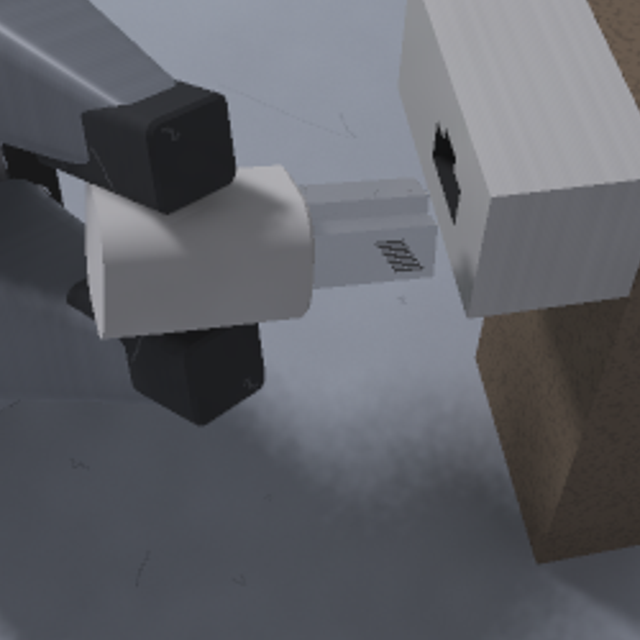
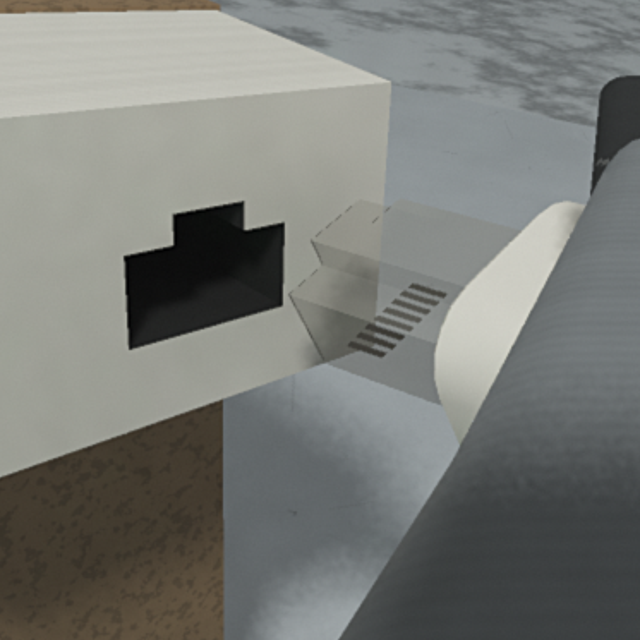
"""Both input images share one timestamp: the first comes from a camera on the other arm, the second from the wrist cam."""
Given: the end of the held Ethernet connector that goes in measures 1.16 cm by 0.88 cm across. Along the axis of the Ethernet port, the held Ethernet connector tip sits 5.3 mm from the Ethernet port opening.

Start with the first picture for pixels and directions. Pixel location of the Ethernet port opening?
(445, 173)

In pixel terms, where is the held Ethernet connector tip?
(419, 228)

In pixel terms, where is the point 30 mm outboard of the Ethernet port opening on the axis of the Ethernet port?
(198, 201)

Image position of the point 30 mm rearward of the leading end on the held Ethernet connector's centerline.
(160, 251)

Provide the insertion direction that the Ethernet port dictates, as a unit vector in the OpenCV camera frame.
[0.97, -0.10, 0.23]

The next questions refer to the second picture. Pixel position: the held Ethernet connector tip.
(360, 278)

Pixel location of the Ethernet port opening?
(210, 283)

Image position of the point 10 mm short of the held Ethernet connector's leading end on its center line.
(466, 311)

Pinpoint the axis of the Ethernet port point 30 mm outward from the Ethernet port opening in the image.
(540, 473)

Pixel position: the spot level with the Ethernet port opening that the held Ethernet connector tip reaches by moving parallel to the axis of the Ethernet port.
(311, 253)

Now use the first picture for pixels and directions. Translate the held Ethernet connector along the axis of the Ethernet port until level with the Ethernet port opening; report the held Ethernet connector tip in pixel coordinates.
(462, 223)

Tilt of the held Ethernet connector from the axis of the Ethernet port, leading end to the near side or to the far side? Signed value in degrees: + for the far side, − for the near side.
7.8

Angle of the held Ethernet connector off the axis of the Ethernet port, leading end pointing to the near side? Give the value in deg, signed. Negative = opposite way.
-7.8

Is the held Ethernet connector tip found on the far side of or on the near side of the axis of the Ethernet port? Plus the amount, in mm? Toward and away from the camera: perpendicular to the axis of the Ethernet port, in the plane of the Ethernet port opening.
near side, 6 mm

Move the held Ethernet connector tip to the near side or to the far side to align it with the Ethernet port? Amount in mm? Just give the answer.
far side, 6 mm

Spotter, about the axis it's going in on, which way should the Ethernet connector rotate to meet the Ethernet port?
Clockwise

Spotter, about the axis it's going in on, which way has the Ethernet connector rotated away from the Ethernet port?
Counterclockwise
